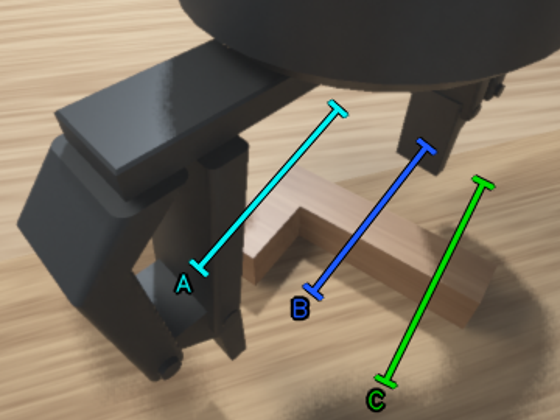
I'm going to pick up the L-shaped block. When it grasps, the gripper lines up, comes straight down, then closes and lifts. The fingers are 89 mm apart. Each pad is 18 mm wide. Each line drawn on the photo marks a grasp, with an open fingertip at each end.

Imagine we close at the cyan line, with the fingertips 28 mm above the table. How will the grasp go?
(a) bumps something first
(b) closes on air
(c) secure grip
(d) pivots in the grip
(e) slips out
b
